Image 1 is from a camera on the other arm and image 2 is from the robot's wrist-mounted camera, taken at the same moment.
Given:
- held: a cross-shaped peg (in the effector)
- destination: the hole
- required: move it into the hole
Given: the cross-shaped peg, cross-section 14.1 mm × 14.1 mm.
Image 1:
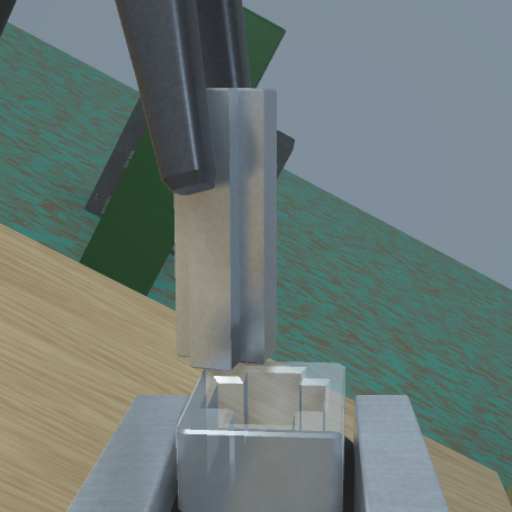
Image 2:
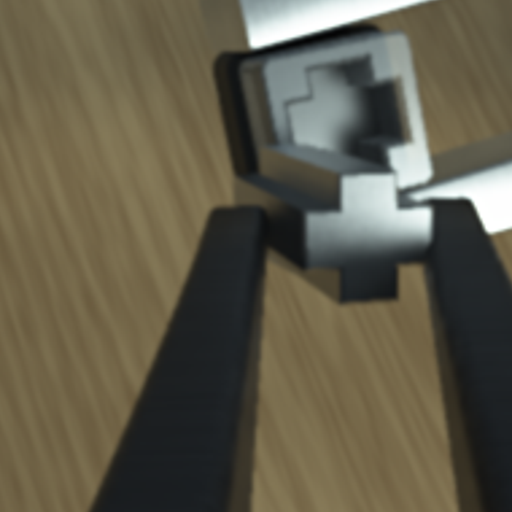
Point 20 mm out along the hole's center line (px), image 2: (402, 129)
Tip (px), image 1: (227, 354)
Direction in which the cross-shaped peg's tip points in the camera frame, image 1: [-0.01, 0.99, 0.11]
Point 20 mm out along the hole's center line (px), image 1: (266, 255)
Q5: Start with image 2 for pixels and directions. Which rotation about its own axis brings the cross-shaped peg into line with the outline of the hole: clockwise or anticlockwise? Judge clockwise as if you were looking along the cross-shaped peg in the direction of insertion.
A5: Anticlockwise
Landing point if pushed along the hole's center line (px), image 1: (227, 357)
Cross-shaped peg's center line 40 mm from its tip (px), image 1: (225, 95)
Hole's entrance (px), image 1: (267, 392)
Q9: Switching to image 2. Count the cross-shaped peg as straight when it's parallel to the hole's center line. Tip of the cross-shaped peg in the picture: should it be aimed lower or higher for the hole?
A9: lower
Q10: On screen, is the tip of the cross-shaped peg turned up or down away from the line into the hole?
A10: up
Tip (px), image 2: (284, 196)
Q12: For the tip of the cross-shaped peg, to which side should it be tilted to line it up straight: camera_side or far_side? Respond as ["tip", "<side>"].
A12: ["tip", "camera_side"]
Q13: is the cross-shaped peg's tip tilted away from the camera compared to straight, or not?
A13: yes
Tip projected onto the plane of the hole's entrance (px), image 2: (282, 196)
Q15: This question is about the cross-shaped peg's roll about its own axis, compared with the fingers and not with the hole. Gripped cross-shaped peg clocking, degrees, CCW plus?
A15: -2°
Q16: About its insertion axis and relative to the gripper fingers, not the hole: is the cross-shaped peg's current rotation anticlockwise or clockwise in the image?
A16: clockwise
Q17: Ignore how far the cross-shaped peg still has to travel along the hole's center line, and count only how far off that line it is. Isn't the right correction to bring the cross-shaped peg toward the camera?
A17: No
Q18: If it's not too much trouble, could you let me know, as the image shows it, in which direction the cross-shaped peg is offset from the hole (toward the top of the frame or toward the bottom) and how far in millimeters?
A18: Toward the bottom of the frame, 12 mm
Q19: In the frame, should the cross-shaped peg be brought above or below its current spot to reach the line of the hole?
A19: Above
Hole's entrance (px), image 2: (349, 122)
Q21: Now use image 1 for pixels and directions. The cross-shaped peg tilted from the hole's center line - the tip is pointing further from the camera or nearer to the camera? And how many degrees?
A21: Nearer, 4 deg
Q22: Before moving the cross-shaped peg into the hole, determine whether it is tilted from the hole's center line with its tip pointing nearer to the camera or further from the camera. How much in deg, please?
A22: Nearer, 4 deg
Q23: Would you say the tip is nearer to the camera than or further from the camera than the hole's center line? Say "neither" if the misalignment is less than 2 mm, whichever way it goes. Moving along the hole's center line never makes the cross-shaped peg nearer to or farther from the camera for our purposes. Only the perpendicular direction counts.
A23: Further
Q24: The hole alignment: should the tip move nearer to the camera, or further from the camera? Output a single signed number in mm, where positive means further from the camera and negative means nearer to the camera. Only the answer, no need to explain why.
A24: -12
